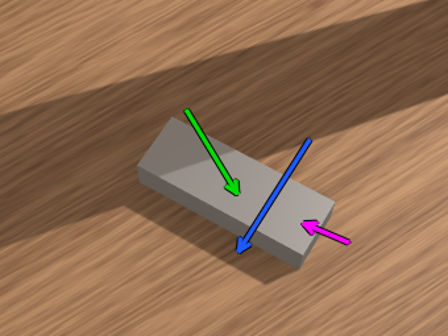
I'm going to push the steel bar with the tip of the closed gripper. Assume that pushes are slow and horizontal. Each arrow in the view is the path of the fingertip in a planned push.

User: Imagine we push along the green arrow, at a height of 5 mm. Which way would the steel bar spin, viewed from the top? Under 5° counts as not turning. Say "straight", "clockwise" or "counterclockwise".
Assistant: counterclockwise
